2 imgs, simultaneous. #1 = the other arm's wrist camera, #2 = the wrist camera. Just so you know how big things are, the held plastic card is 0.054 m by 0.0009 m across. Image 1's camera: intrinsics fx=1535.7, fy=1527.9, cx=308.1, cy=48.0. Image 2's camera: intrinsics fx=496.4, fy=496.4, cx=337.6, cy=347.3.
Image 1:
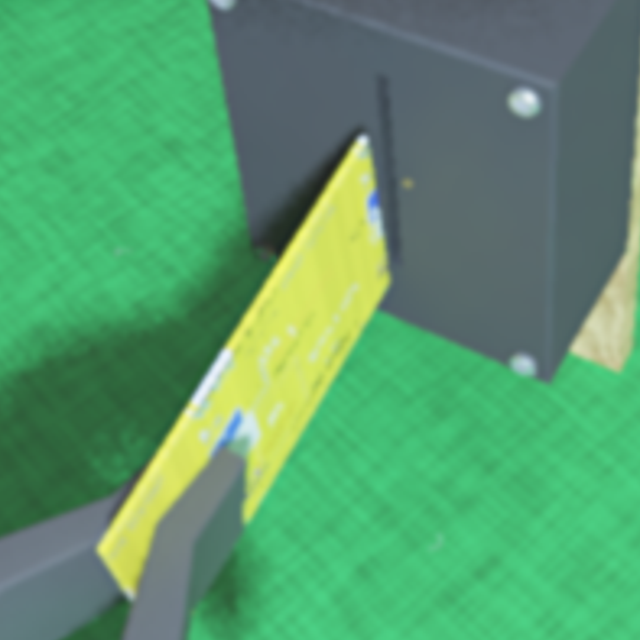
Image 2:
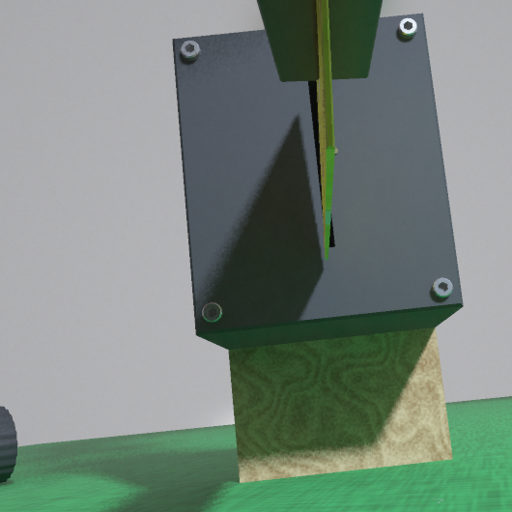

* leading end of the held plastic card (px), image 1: (376, 213)
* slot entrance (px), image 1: (389, 175)
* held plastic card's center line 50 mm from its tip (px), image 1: (246, 427)
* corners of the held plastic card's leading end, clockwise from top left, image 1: (363, 140), (367, 142), (388, 278), (385, 276)
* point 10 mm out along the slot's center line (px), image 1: (364, 210)
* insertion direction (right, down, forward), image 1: [0.53, -0.62, 0.59]
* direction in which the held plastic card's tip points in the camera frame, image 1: [0.49, -0.72, 0.48]
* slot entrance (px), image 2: (320, 152)
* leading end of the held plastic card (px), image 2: (321, 160)
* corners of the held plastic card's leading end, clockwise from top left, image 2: (315, 63), (319, 63), (327, 255), (324, 255)
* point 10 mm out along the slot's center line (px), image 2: (318, 134)
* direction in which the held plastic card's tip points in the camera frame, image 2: [-0.03, -0.04, 1.00]
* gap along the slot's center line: 5.9 mm
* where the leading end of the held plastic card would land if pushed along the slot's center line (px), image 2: (322, 170)
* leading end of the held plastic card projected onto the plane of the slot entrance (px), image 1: (391, 193)
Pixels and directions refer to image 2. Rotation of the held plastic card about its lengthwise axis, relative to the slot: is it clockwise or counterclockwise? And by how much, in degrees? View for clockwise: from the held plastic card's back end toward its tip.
clockwise, 3.5 deg
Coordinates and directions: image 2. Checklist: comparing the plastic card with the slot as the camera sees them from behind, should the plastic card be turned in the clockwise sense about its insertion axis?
No
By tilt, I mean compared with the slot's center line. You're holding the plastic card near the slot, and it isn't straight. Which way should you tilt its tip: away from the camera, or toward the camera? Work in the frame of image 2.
toward
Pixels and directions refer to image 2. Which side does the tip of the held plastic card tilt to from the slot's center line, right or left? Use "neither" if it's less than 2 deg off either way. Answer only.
neither
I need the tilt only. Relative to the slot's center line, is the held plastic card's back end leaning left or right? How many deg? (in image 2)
right, 1.1 deg
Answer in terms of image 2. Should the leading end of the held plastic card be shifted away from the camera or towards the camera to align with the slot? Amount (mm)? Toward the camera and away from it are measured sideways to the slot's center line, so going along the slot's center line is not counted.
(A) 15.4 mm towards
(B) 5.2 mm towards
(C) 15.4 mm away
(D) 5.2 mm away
D
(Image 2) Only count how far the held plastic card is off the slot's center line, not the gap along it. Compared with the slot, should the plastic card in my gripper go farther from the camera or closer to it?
It should go farther from the camera.
